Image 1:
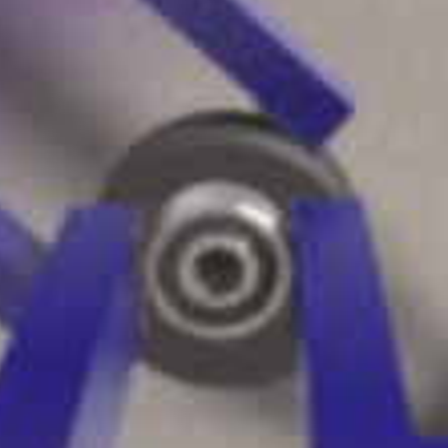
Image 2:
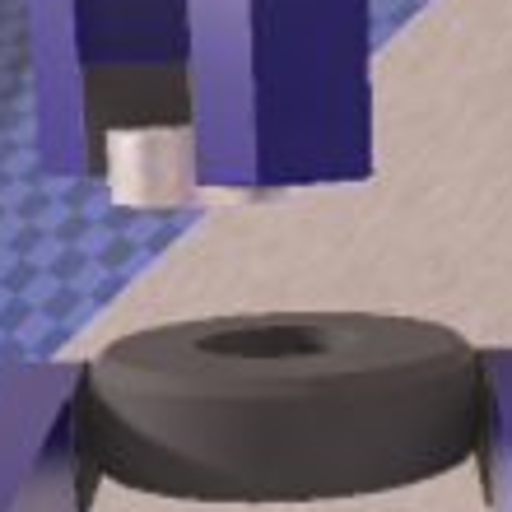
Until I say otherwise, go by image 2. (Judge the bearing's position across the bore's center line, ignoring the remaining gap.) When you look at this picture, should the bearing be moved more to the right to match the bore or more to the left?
right

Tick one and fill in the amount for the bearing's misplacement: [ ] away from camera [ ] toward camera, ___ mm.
Toward camera, 8 mm

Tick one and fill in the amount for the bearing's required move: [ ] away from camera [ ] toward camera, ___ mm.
Away from camera, 8 mm

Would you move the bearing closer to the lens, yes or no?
No
